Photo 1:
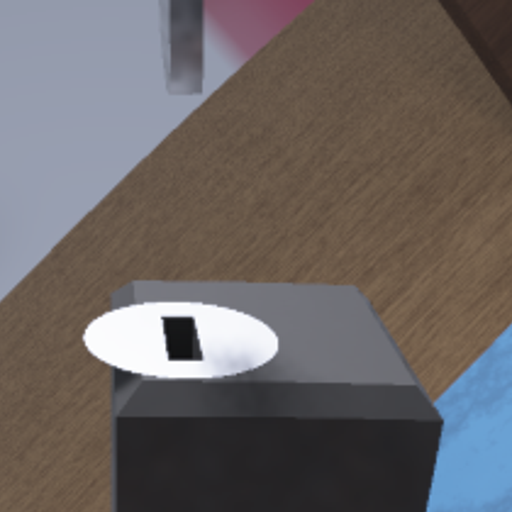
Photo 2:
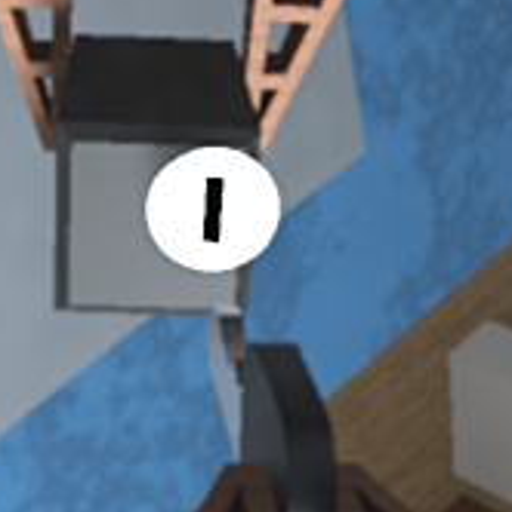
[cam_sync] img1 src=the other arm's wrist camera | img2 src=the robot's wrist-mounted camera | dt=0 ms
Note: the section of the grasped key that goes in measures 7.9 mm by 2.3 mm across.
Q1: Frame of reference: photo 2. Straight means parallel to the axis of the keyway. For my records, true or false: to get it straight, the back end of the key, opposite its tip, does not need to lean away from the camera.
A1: False
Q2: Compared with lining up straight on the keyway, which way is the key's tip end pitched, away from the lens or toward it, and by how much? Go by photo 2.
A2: Away from the lens, 3°
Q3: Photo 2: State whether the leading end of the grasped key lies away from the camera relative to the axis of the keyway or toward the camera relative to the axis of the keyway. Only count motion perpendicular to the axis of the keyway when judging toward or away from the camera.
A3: away
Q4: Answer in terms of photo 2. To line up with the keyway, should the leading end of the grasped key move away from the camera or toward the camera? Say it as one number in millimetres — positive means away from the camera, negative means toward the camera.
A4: -5.0
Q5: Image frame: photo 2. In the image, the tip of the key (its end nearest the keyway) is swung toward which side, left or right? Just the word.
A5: left
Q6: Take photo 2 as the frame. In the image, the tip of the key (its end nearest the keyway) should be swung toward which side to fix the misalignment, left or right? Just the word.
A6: right
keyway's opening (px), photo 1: (181, 337)
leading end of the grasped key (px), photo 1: (183, 90)
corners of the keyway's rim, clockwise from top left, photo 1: (160, 316), (194, 316), (204, 361), (167, 360)
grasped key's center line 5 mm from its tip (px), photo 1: (181, 22)
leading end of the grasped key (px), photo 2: (218, 319)
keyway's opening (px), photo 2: (213, 210)
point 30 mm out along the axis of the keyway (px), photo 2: (232, 330)
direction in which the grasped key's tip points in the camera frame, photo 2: [-0.09, -0.47, 0.88]
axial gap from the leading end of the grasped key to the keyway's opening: 17.1 mm
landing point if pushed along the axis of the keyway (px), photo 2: (209, 252)
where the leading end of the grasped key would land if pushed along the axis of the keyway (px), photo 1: (177, 311)
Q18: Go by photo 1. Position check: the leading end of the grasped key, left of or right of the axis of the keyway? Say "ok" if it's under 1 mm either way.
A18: ok
